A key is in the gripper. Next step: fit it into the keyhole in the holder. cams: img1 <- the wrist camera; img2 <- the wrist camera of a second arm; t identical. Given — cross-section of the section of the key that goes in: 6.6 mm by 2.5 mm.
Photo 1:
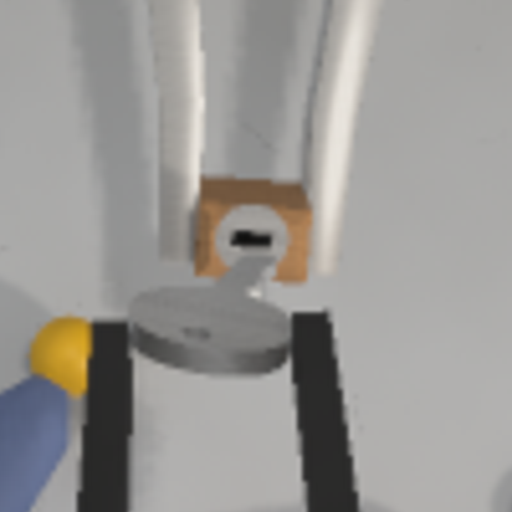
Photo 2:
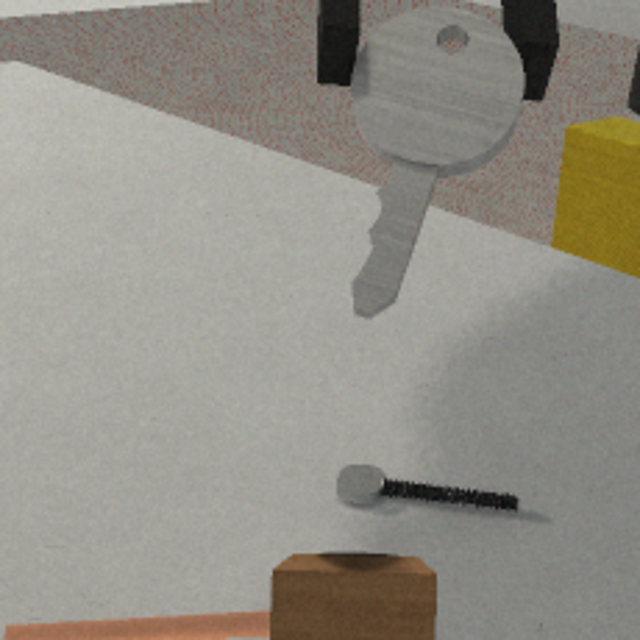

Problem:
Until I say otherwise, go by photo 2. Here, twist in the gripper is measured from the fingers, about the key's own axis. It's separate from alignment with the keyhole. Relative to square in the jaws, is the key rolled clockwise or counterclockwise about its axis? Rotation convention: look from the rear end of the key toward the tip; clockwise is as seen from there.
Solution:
clockwise

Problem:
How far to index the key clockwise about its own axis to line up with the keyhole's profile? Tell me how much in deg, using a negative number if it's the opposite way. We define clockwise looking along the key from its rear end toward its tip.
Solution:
-4

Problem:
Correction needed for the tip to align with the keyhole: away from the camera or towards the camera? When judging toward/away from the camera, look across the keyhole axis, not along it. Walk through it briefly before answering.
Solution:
Photo 2: tip at (362,313), keyhole at (359,558)
Photo 1: tip at (266,261), keyhole at (252,239)
Let g be the gap along the axis, d the offset away from photo 2's camera, and s the offset to the right in photo 2
s ≈ -0.7 mm
In photo 2 it looks 30.1 mm out along the axis: 0.99 g - 0.11 d = 30.1
In photo 1 it looks 3.7 mm out along the axis: 0.23 g + 0.95 d - 0.23 s = 3.7
Solving: g = 30.0 mm, d = -3.5 mm
Answer: away

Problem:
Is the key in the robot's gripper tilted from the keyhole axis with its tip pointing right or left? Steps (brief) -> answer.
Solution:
Tip at (362,313)
30 mm back along its center line: (435,98)
If it were straight, that would be at (369,79)
The difference has a component of 66.4 px right
At about 7.95 px/mm, that's 66.4 / 7.95 = 8.4 mm
Its rear end leans asin(8.4 / 30) = 16° that way, so its tip points left
Answer: left

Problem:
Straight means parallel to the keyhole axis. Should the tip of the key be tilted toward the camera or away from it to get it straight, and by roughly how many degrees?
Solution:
Away from the camera, 4°

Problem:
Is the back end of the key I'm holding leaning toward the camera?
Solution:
No.
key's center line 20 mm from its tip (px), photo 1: (232,302)
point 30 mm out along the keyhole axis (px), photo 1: (260,284)
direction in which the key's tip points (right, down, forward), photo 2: [-0.30, 0.94, -0.18]
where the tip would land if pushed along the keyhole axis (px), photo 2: (354,555)
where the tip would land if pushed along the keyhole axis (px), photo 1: (256,220)

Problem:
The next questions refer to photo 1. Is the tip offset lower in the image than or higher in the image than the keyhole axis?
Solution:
higher
